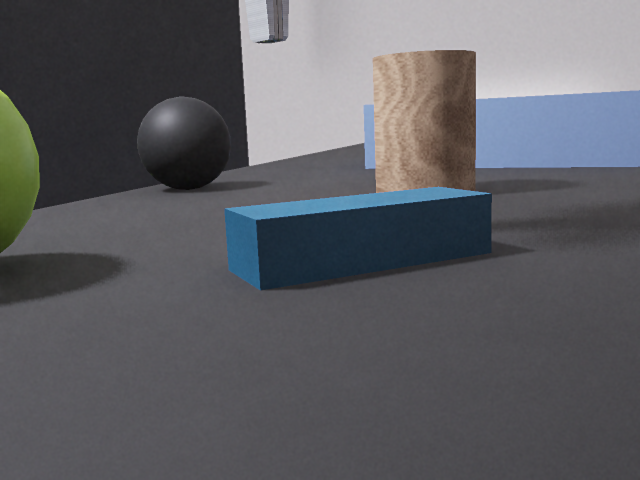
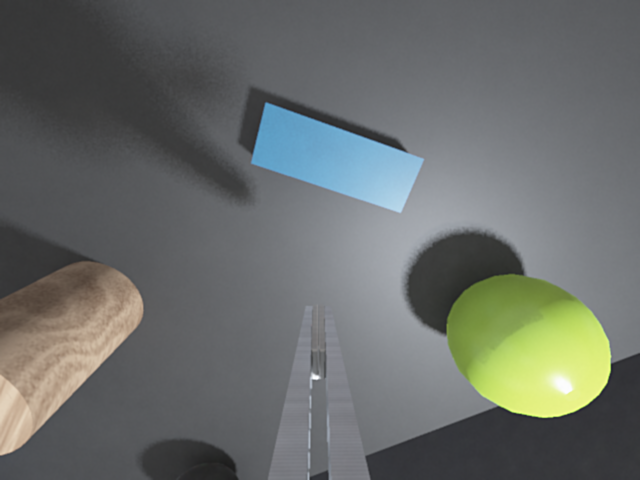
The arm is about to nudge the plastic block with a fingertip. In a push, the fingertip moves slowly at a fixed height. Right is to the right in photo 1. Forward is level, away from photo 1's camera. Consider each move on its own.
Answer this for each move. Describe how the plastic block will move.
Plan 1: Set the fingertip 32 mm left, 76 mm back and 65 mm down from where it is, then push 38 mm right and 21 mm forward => It slides along with almost no turn.
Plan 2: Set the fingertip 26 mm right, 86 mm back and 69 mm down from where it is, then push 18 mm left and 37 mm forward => It slides, and turns clockwise by about 35° (seen from above).
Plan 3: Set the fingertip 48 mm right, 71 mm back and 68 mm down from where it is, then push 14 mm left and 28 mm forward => It slides, and turns counterclockwise by about 20° (seen from above).
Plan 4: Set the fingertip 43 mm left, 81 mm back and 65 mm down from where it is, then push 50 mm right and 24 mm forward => It slides along with almost no turn.
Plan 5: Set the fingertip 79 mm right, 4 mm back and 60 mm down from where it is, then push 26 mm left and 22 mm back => It slides along with almost no turn.
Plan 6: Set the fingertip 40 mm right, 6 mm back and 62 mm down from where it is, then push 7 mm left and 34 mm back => It slides, and turns clockwise by about 10° (seen from above).
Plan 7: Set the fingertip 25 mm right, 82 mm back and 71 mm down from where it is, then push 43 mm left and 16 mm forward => It slides, and turns clockwise by about 20° (seen from above).
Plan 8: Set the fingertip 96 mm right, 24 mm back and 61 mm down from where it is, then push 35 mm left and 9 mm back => It slides along with almost no turn.
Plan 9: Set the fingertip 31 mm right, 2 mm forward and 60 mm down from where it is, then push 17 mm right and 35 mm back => It slides, and turns clockwise by about 20° (seen from above).
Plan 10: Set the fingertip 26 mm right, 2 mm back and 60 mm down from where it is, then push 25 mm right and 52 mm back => It slides, and turns clockwise by about 45° (seen from above).
